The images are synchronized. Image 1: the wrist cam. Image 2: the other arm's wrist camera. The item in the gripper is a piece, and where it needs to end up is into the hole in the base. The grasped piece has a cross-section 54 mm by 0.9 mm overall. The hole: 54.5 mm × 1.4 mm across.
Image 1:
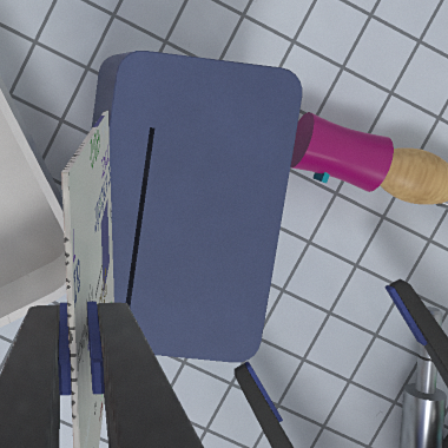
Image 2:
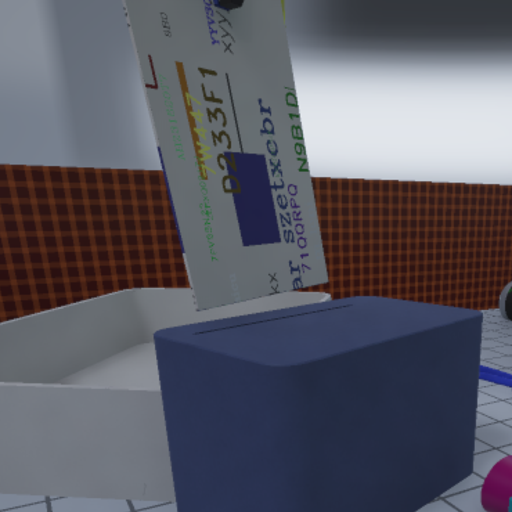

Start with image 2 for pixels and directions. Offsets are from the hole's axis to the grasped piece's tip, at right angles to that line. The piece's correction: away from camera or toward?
Toward the camera.
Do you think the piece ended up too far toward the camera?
No
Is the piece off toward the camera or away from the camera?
away from the camera
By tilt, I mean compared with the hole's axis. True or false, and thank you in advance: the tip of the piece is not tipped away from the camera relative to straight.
True
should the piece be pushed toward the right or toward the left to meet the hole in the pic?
toward the right
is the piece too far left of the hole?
yes
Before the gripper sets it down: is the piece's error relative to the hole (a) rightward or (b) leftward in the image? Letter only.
b
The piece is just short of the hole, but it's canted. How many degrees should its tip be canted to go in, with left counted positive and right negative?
+7.8°
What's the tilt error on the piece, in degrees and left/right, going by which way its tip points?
7.8° right
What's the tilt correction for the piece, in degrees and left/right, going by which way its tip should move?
7.8° left
